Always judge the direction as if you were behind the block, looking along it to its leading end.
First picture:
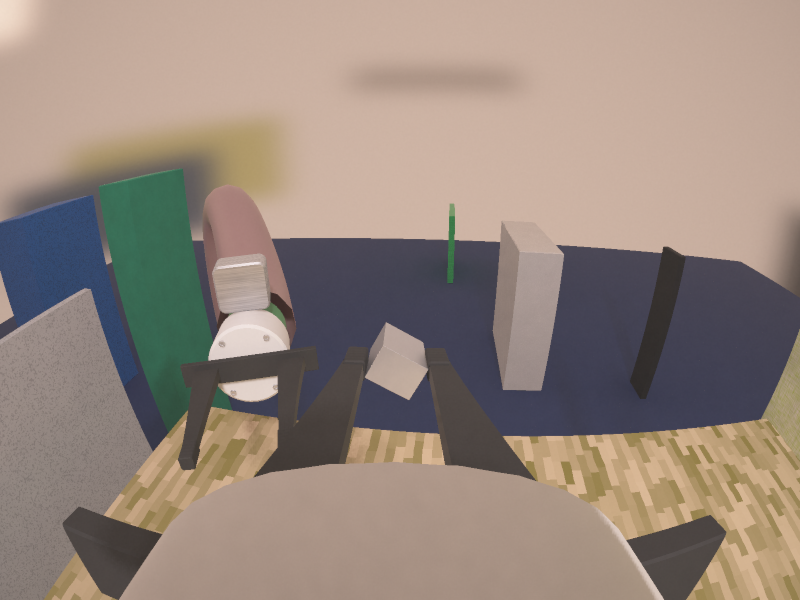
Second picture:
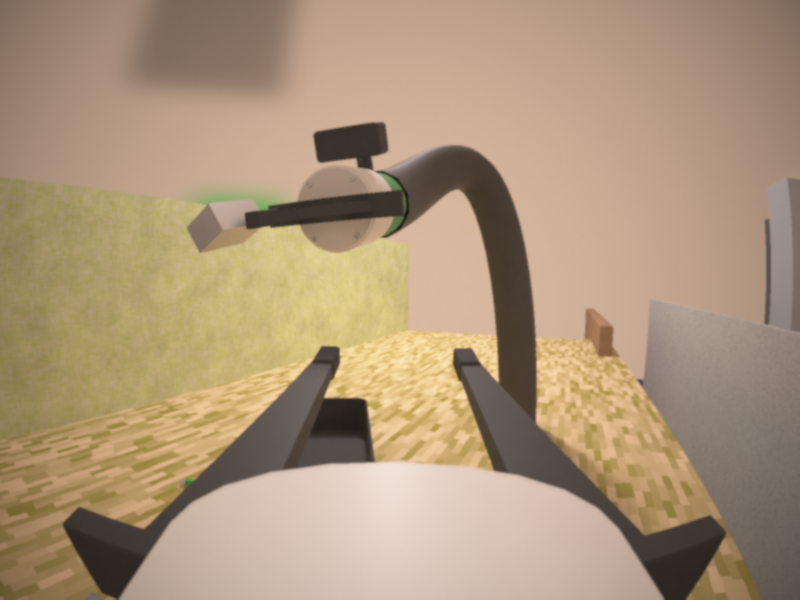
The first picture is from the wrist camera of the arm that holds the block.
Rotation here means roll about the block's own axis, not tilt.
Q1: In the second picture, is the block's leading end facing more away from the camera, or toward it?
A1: toward
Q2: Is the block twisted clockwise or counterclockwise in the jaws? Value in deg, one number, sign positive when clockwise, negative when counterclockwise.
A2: +29
